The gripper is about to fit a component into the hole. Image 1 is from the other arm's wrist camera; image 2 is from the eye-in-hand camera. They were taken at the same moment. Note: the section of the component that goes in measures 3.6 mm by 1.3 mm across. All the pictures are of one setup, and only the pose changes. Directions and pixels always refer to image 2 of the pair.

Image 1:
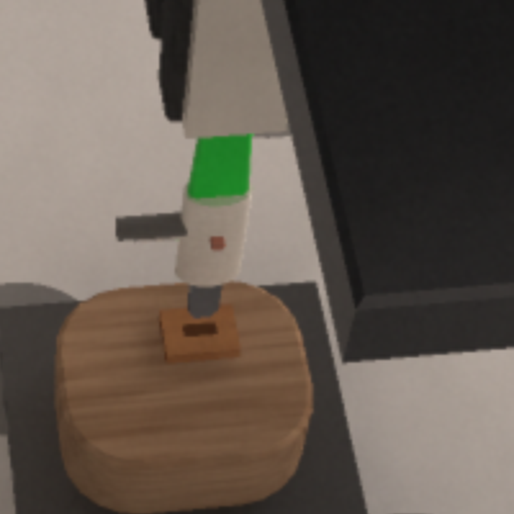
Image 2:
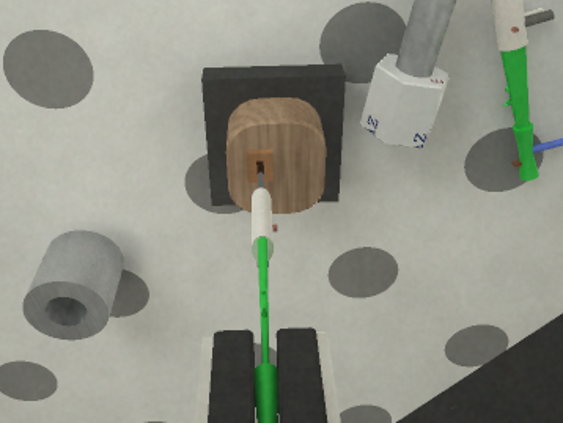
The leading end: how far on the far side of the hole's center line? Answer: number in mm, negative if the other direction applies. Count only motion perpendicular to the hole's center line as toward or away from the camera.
0.0
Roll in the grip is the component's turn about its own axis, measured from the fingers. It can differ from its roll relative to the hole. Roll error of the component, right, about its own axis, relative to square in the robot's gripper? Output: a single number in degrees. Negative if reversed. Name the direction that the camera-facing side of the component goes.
0.0
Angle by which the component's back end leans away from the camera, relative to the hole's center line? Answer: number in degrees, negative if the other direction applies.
0.0

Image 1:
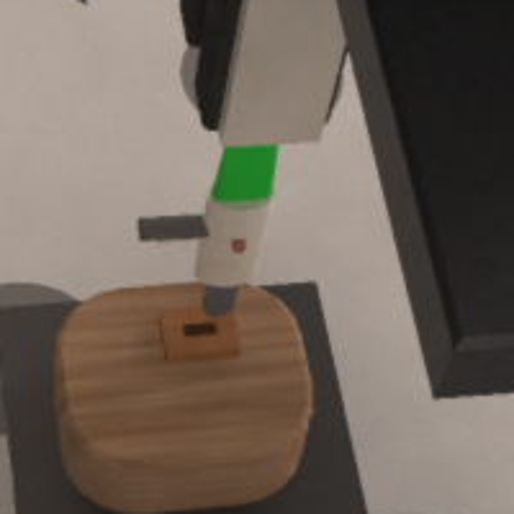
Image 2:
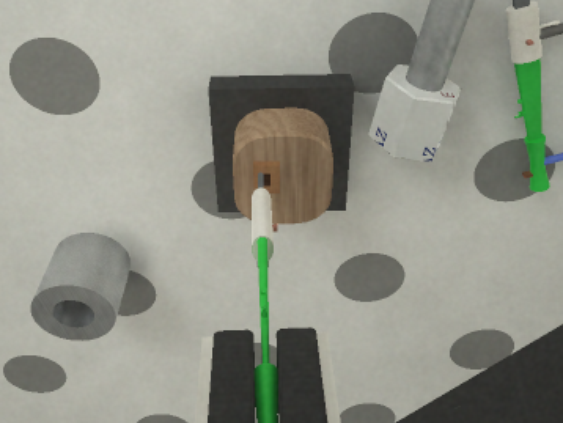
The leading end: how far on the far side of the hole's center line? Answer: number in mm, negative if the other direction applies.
-2.1
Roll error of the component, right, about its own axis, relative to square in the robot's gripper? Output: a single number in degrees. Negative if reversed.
0.0
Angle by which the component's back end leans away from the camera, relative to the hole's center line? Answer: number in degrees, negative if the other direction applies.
-2.0

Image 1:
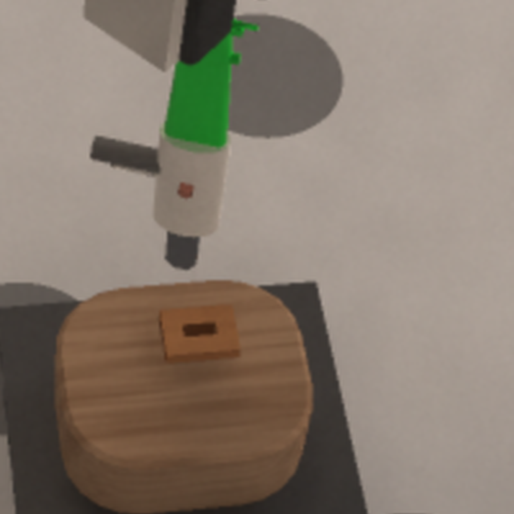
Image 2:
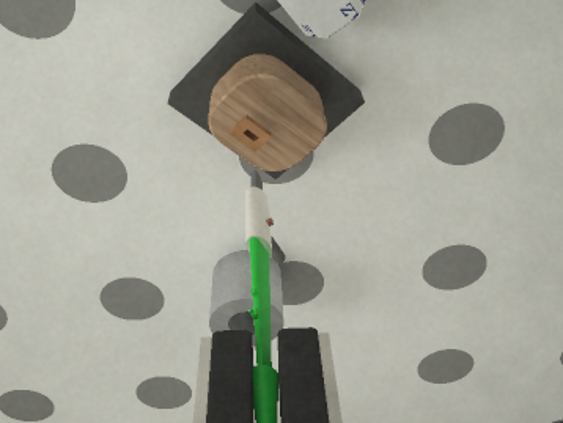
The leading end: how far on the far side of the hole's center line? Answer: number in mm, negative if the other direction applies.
2.9
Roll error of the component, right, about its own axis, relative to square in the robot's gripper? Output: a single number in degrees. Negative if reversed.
-26.1
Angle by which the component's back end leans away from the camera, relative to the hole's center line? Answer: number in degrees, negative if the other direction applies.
-0.9
